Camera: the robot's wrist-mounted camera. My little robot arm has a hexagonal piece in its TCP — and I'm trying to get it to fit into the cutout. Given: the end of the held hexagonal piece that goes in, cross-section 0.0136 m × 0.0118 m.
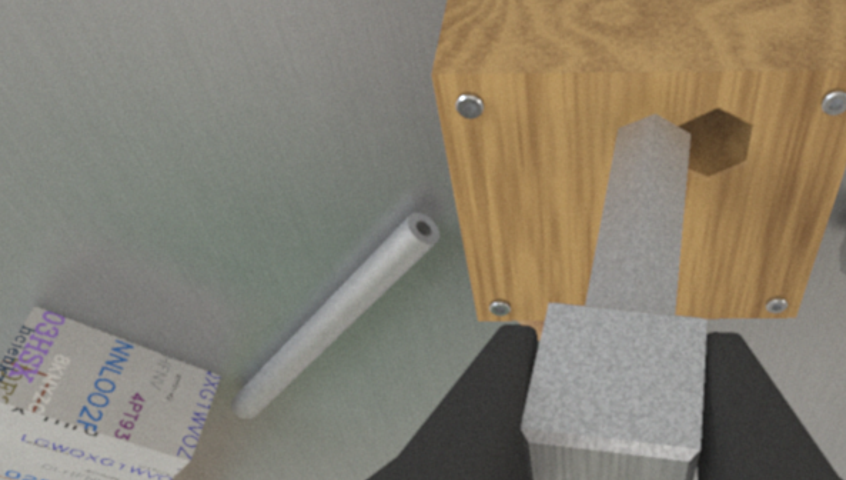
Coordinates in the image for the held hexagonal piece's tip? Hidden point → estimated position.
(653, 144)
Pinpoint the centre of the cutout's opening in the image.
(712, 146)
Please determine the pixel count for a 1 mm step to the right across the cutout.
5.8
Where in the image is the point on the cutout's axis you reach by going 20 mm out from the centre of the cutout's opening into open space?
(727, 226)
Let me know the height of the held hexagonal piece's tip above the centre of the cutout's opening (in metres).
0.005 m
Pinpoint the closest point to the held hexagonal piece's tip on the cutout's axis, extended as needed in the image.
(715, 163)
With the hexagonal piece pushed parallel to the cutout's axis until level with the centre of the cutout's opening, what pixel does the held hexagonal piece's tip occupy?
(651, 127)
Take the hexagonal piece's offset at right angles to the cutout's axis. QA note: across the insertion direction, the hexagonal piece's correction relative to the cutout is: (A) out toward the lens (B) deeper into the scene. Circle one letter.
B
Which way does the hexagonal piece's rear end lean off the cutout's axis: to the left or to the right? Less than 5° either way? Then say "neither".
Left
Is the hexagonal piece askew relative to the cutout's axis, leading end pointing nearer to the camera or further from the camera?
Further
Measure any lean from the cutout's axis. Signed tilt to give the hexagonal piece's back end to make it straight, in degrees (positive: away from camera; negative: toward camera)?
+2°
